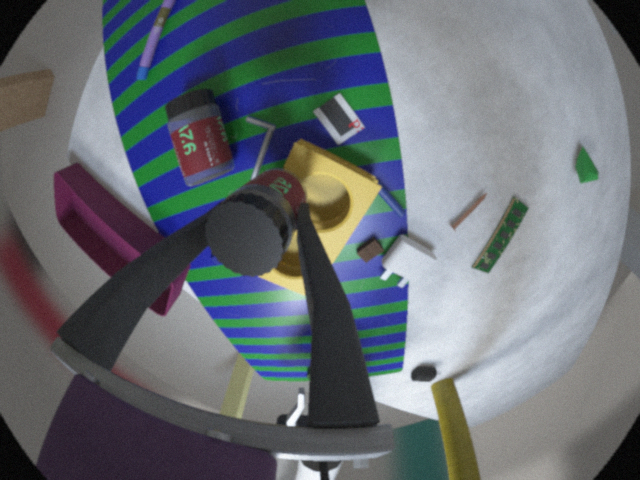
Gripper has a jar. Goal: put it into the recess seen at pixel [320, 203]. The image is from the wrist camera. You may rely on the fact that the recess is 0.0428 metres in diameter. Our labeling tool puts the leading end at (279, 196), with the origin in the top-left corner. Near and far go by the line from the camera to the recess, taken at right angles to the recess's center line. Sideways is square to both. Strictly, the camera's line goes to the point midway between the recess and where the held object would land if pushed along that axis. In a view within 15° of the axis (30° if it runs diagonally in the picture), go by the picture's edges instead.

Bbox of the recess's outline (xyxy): [290, 174, 350, 230]
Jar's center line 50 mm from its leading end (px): (253, 226)
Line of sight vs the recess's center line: 22°
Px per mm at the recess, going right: 1.4
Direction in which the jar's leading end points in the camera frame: [0.10, -0.48, 0.87]
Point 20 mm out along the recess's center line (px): (318, 215)
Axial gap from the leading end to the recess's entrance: 1.1 mm
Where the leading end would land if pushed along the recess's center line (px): (279, 195)
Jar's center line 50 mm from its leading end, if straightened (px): (258, 228)
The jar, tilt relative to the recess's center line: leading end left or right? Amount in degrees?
Right, 3°
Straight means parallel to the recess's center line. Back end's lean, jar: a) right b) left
b
